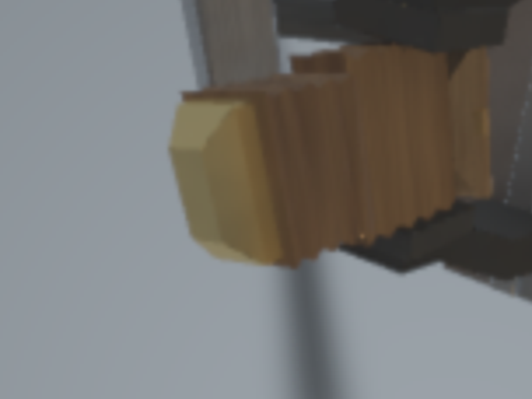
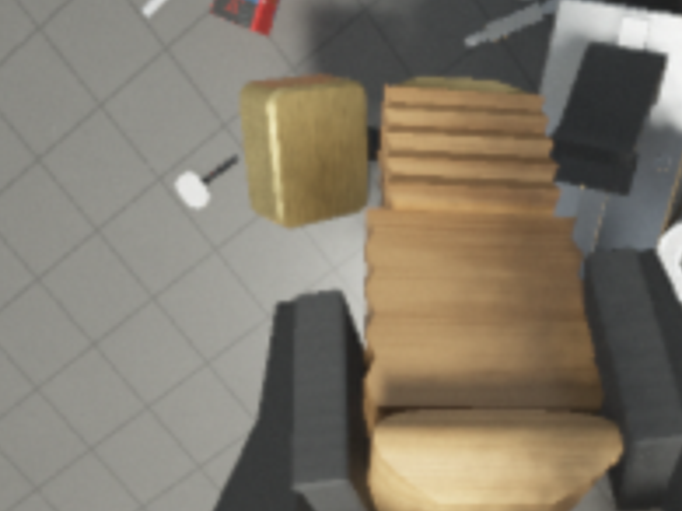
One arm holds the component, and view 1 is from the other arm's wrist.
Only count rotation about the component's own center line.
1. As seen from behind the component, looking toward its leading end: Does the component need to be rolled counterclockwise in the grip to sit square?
yes
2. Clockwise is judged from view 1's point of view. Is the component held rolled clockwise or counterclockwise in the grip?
counterclockwise
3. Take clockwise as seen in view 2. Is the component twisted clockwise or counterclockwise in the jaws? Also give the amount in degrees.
clockwise, 13.0 degrees
